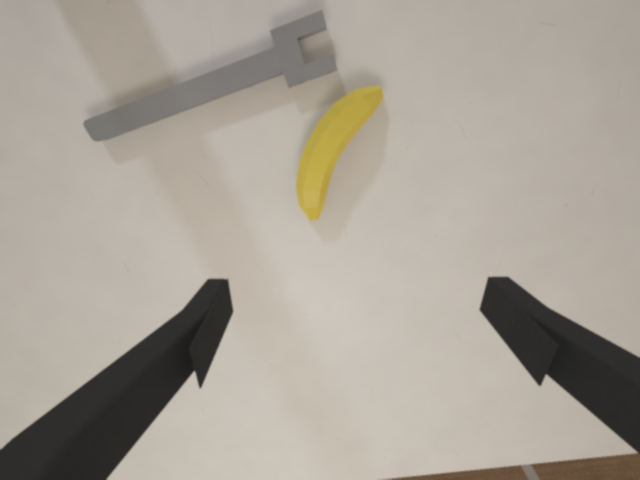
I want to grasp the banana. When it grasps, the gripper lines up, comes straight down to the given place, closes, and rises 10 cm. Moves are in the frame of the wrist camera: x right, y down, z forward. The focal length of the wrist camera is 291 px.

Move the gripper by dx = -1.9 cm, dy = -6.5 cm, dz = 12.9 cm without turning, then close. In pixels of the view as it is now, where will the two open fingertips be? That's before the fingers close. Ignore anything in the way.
(255, 188) and (375, 187)

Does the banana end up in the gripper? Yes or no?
Yes
